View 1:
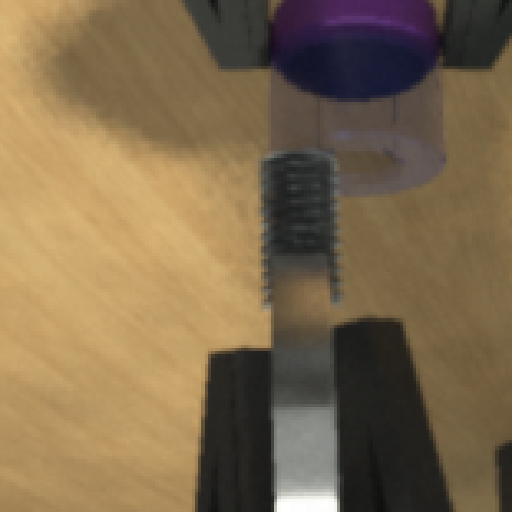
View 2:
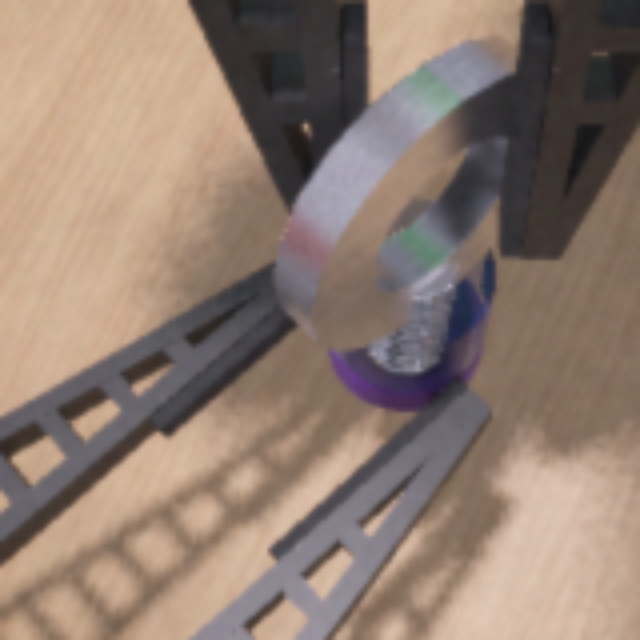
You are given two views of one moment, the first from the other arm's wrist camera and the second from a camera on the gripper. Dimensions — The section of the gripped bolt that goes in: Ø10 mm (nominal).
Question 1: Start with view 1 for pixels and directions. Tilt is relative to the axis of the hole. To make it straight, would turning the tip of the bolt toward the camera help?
No
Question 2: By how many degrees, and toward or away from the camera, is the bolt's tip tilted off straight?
5 degrees, toward the camera.
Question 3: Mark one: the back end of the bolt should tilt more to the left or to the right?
left
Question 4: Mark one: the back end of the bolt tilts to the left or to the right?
right
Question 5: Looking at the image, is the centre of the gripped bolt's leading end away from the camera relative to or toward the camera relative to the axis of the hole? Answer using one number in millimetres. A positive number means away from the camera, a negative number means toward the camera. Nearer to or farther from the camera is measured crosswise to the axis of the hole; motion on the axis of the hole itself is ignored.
-8.2
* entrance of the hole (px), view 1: [357, 168]
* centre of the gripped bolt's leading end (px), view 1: [297, 158]
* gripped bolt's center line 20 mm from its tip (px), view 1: [303, 319]
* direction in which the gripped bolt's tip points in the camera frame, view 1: [-0.04, -0.91, 0.41]
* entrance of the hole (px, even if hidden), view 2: [410, 270]
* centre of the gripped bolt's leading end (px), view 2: [405, 341]
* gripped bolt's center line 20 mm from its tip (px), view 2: [417, 255]
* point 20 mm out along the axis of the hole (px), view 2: [415, 192]
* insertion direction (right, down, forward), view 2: [-0.01, 0.53, 0.85]
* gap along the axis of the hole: 1.7 mm
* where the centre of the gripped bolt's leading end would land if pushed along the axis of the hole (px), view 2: [404, 347]
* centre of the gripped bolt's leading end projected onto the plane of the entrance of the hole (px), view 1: [297, 145]
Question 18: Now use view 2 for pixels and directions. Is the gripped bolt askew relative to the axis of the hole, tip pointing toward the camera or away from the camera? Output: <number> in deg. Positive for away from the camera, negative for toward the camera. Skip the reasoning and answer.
-5
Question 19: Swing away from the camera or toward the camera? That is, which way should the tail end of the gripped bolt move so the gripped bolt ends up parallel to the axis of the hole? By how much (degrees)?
5 degrees toward
